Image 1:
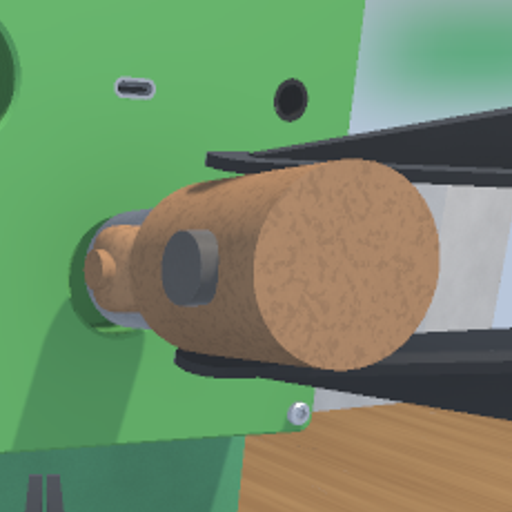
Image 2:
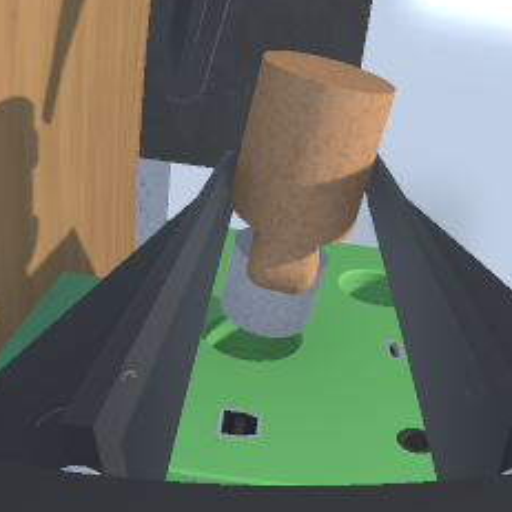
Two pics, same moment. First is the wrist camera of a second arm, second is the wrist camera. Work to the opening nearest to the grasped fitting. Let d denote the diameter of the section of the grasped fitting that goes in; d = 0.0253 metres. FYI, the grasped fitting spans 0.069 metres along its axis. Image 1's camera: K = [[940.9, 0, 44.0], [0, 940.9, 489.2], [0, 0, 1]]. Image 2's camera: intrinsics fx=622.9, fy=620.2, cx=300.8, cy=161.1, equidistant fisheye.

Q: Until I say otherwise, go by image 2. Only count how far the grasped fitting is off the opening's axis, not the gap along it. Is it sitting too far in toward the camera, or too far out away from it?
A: Too far out away from it

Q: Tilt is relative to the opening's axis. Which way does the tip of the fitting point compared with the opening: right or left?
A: Left

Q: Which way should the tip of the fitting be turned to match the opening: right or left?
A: Right

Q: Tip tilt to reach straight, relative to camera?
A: 3.3° toward the camera.

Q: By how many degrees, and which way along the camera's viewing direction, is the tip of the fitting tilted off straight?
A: 3.3° away from the camera

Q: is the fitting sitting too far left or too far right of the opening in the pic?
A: too far right

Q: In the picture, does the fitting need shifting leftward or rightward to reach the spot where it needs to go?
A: It needs shifting leftward.

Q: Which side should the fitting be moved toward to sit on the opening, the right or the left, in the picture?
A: left
